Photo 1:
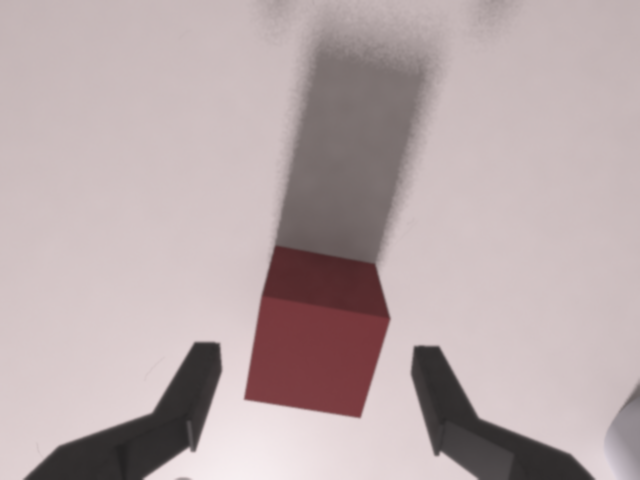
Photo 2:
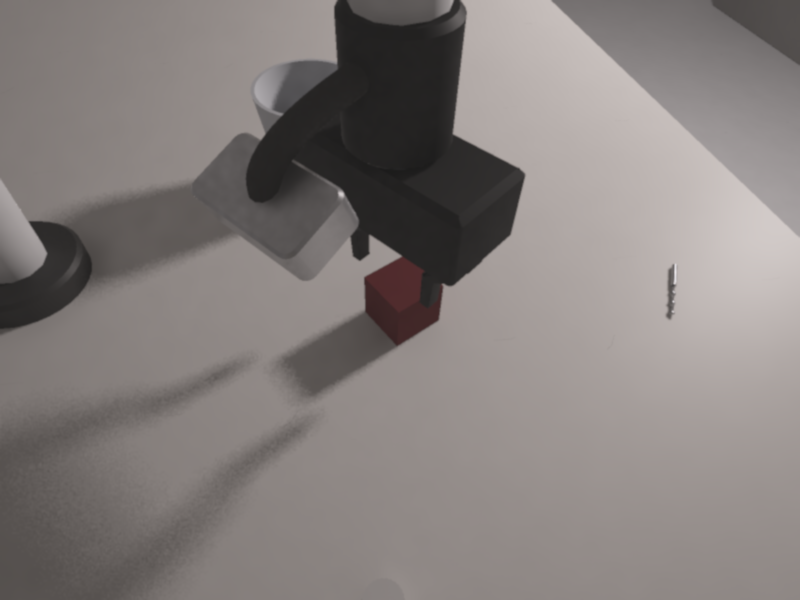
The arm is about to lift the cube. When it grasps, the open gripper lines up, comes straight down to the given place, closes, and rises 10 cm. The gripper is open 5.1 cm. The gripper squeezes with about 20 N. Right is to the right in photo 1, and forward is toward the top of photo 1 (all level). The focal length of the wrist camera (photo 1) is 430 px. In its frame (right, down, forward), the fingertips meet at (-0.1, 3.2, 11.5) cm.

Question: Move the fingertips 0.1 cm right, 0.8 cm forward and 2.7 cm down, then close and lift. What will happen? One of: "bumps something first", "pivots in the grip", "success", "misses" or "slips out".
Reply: success

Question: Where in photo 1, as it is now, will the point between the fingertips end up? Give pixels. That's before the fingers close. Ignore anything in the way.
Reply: (321, 286)
